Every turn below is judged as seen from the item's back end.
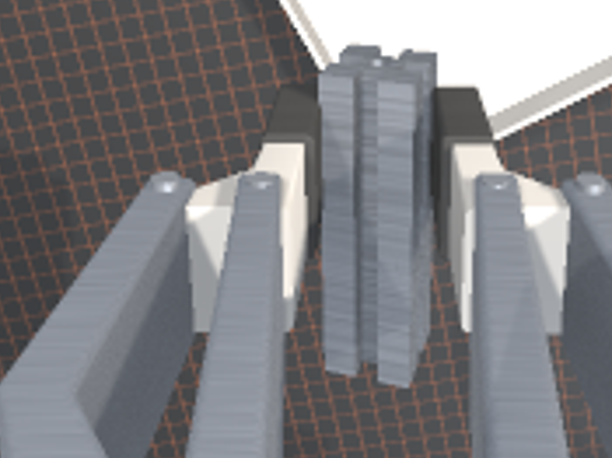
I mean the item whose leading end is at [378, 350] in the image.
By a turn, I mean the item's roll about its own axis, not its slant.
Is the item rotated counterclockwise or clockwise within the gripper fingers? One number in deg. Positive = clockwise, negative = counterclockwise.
17
